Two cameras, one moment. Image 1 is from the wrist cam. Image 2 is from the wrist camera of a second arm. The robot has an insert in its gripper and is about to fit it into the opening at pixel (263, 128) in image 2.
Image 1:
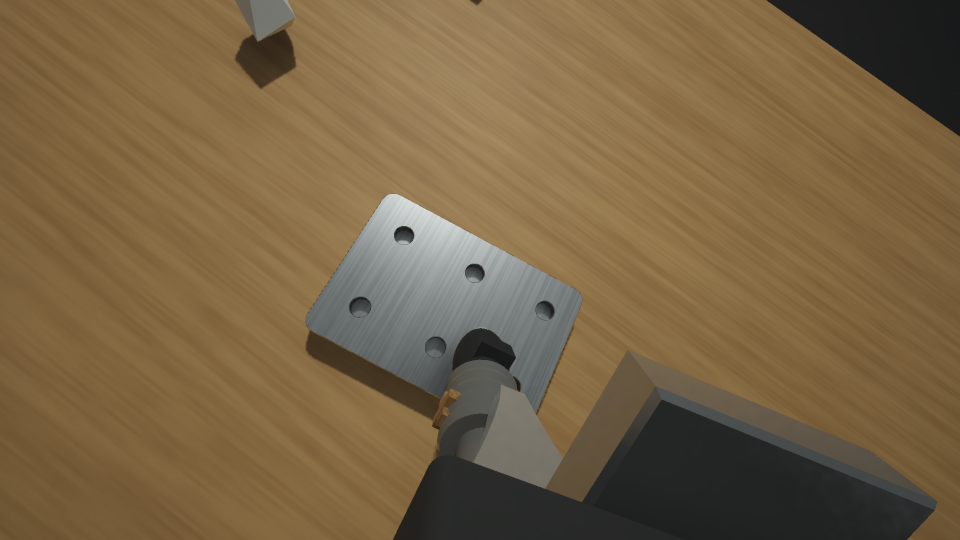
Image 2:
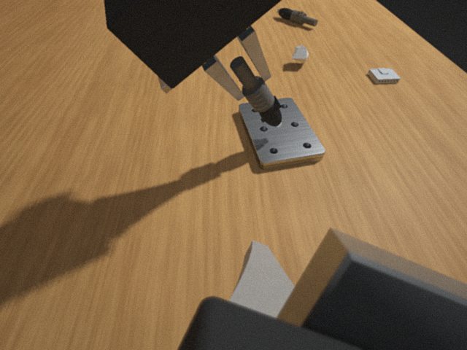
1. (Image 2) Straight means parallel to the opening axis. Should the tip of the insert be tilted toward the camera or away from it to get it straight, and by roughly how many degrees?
Toward the camera, 19.8°
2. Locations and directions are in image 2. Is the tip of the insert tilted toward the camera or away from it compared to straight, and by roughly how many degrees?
Away from the camera, 19.8°
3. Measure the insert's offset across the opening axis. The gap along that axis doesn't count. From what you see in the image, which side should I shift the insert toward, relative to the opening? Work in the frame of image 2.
The left
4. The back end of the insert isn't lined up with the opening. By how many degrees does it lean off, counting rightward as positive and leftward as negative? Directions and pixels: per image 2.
-26.3°
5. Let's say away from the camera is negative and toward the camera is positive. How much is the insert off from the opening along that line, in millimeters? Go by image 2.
+8.3 mm
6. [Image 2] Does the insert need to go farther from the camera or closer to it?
Farther from the camera, by 8.3 mm.
